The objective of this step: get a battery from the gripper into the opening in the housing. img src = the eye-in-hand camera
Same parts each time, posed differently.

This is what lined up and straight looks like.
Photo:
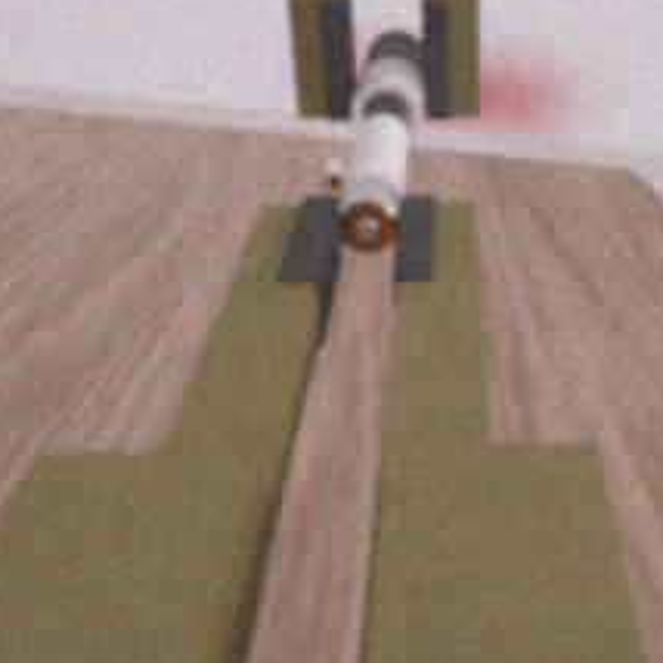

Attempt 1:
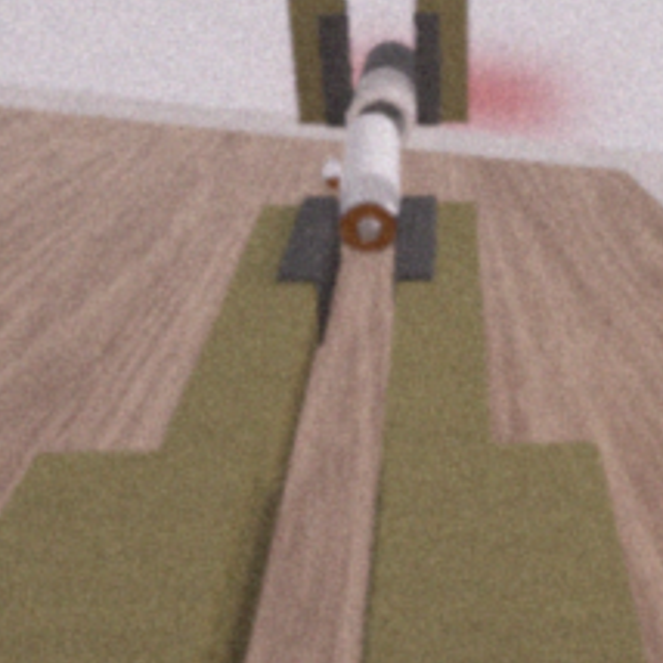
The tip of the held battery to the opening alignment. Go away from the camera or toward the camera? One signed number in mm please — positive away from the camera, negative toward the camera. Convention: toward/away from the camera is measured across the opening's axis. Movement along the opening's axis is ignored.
6.4
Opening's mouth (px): (381, 122)
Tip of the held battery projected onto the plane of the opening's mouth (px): (380, 96)
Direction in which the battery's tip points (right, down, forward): [-0.09, -0.39, 0.92]

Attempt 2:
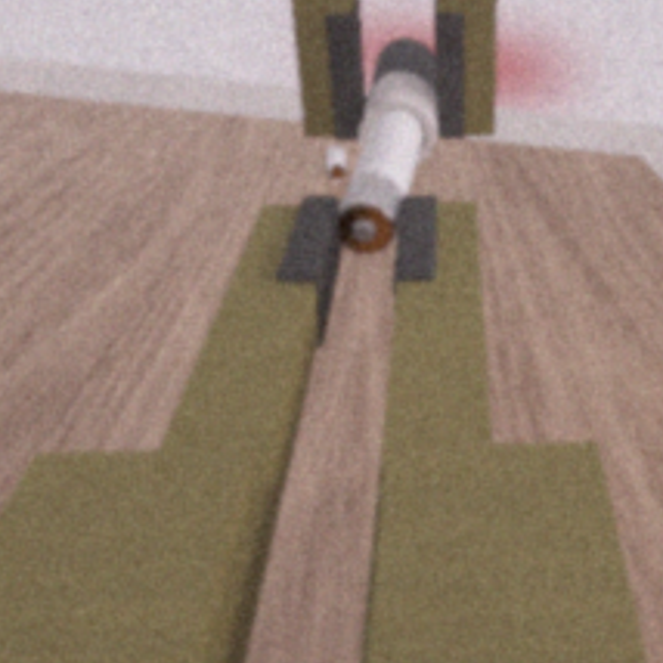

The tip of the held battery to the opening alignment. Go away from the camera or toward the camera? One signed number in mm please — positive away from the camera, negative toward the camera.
1.5
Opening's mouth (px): (398, 136)
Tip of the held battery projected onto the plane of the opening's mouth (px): (397, 129)
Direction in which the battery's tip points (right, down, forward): [0.05, -0.41, 0.91]

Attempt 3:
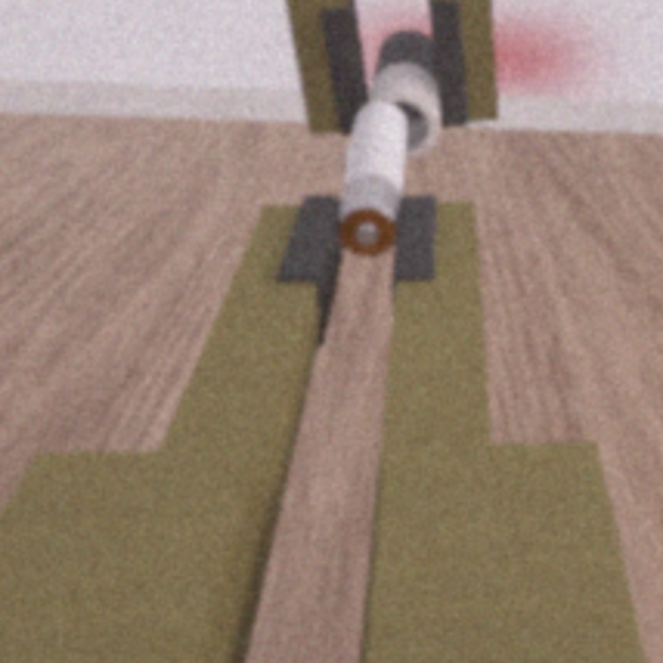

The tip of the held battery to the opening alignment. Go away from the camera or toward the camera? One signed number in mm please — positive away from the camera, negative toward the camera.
1.3
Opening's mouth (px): (401, 127)
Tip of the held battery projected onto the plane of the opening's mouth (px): (382, 118)
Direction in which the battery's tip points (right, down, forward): [-0.04, -0.47, 0.88]

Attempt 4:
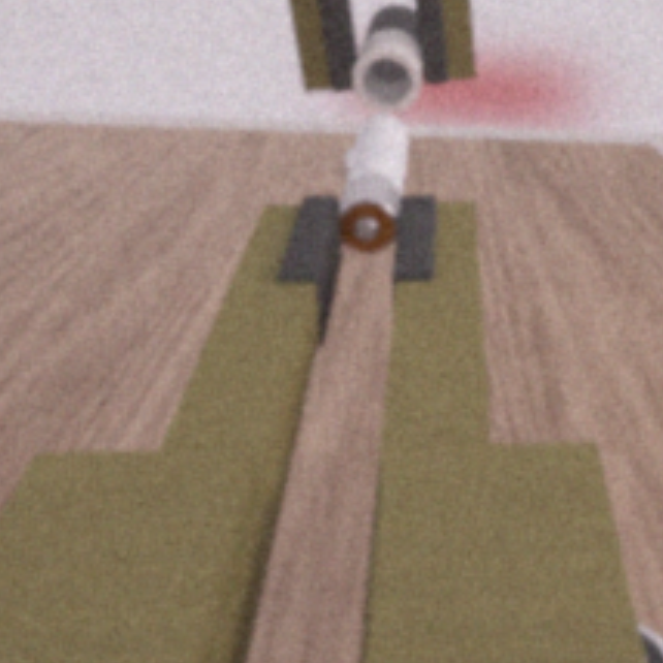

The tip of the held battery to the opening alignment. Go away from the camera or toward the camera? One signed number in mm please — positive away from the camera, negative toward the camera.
-3.7
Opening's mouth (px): (386, 81)
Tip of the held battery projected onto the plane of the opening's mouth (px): (389, 97)
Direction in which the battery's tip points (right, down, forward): [-0.03, -0.39, 0.92]

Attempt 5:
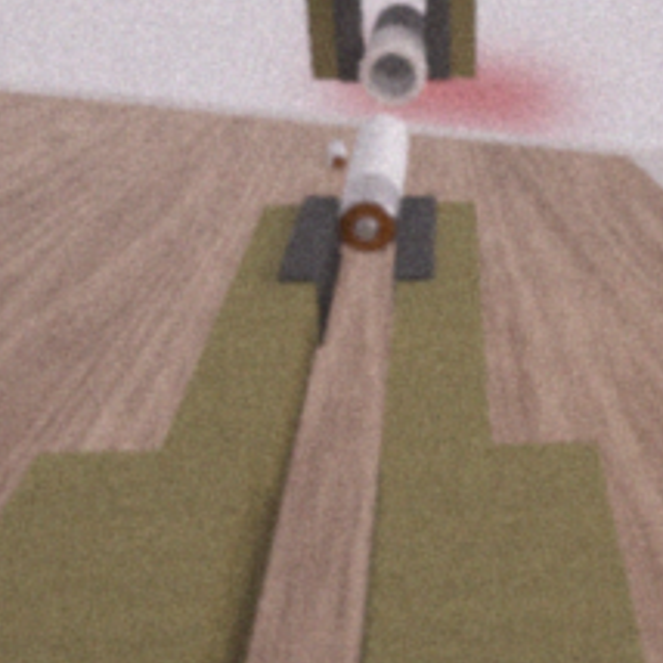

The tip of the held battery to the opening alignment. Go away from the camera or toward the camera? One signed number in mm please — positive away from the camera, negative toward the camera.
-1.8
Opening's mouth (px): (392, 76)
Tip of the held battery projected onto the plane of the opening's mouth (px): (392, 83)
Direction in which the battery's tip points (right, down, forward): [-0.03, -0.39, 0.92]

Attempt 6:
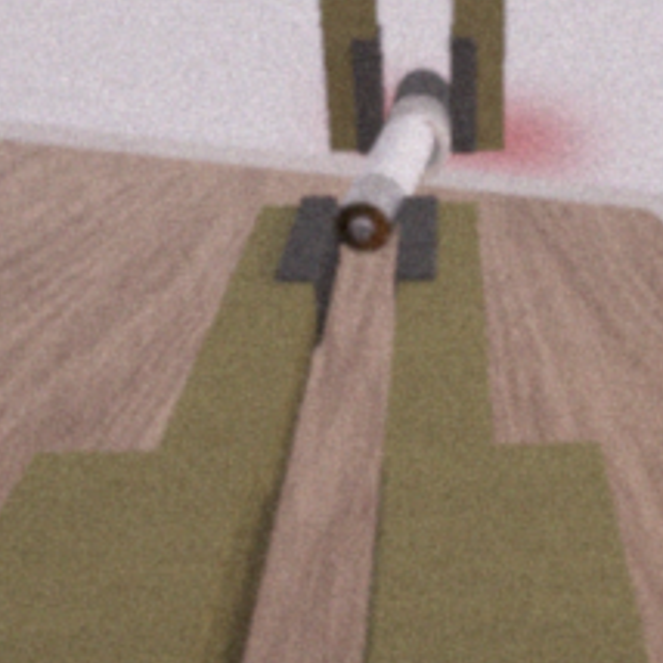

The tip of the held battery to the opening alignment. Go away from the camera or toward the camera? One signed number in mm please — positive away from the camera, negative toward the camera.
9.1
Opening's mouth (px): (415, 149)
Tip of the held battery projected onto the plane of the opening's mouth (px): (413, 111)
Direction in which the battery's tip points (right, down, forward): [0.11, -0.38, 0.92]

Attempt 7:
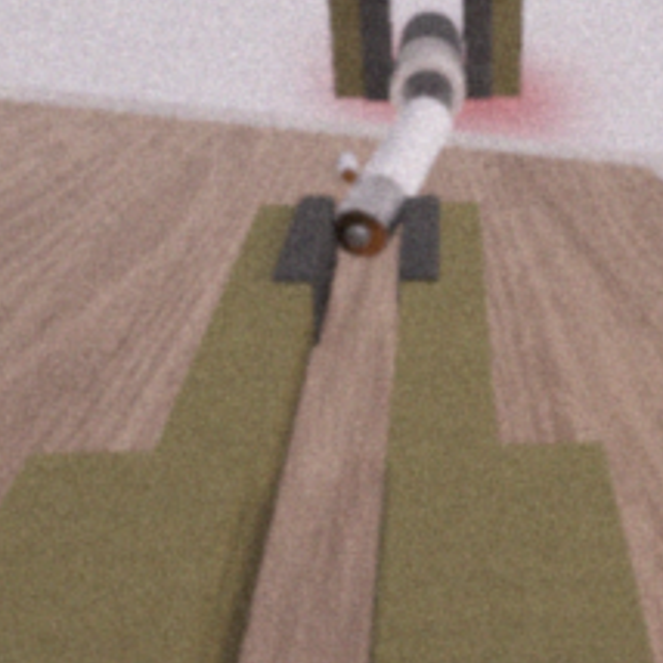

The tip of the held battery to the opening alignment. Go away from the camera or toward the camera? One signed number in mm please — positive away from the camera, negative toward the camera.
-1.8
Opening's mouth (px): (427, 94)
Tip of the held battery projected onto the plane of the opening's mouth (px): (427, 102)
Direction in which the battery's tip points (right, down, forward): [0.21, -0.49, 0.85]
